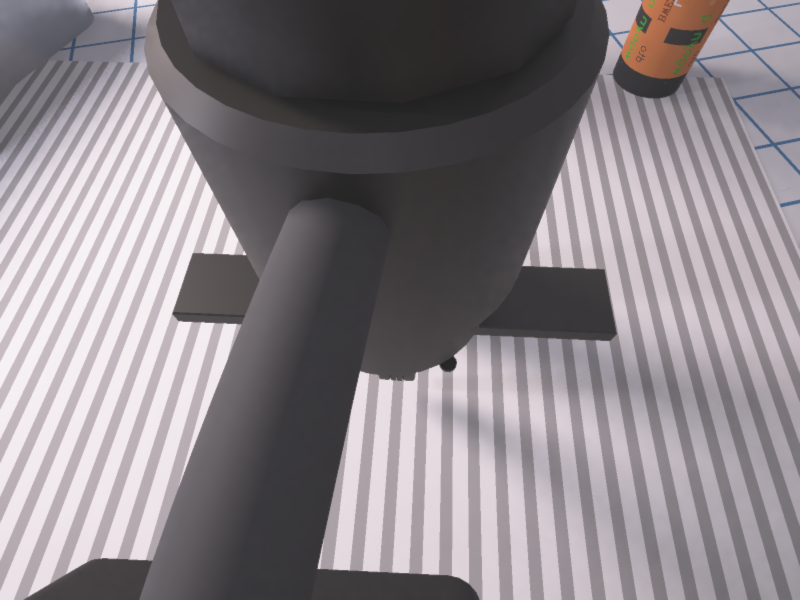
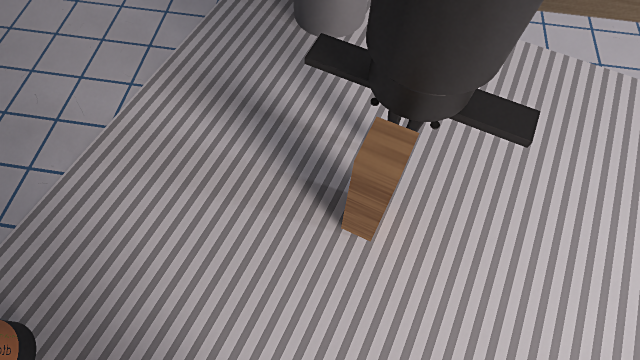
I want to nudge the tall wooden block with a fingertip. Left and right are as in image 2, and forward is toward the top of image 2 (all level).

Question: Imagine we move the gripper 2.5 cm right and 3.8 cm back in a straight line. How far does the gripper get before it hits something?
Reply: About 2.4 cm
